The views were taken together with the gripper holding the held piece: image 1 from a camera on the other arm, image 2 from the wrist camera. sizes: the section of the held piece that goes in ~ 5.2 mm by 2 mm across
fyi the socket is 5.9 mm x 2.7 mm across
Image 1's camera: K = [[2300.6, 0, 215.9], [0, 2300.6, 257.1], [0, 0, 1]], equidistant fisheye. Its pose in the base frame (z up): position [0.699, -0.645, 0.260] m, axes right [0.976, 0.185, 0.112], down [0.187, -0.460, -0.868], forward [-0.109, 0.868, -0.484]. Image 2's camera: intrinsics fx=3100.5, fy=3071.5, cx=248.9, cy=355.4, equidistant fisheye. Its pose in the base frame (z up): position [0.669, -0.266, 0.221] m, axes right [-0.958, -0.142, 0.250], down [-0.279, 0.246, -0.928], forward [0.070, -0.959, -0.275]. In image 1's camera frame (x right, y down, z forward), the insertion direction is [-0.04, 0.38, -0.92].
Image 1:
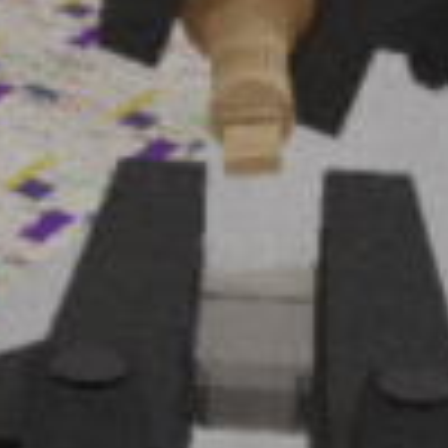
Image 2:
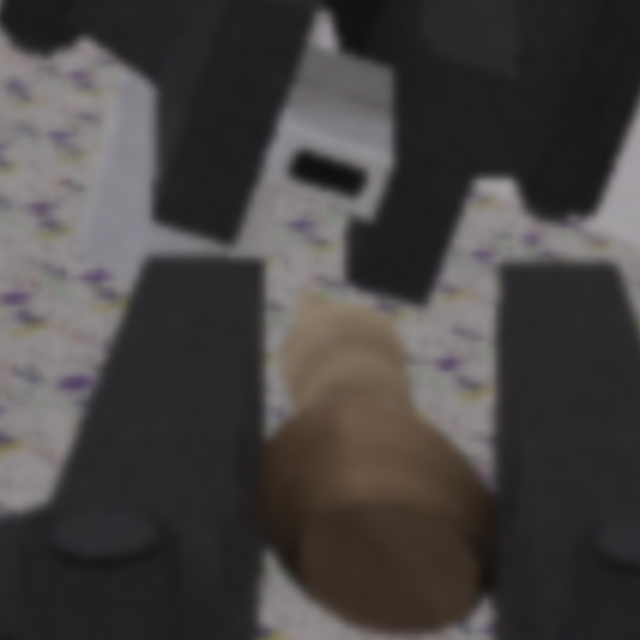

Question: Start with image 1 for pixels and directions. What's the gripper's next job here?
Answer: Tilt the held piece's rear end 3° to the right and 6° away from the viewer, pivoting on its tip. Roll it 8° anticlockwise, as seen from its rear end. Move the held piece 1.1 mm to the right and 1.0 mm toward the viewer. Then guide it straight in.
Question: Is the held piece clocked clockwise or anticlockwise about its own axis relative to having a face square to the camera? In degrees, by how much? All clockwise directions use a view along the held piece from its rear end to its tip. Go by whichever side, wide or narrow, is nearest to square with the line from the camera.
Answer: Clockwise, 3°
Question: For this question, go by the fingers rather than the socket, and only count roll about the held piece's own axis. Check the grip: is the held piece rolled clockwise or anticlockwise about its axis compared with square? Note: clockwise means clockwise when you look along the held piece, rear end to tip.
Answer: Clockwise
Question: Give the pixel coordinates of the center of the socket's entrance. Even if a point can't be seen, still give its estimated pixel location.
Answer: [259, 269]
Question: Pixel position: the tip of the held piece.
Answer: [253, 166]
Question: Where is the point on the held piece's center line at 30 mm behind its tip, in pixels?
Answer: [247, 33]
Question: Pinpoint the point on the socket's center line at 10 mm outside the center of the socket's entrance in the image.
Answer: [262, 221]
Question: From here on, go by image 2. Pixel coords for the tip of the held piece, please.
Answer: [333, 316]
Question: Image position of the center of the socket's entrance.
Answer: [327, 173]
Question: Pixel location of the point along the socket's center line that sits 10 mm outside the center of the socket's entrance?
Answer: [325, 219]
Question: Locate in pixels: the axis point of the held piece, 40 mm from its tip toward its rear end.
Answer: [381, 529]
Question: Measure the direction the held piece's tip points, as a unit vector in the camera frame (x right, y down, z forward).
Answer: [-0.04, -0.30, 0.95]
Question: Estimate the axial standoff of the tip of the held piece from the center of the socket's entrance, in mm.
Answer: 25.5 mm
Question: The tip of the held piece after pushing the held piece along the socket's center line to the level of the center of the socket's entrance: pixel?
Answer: [338, 190]
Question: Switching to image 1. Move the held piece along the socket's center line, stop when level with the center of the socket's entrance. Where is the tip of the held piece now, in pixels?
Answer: [244, 280]
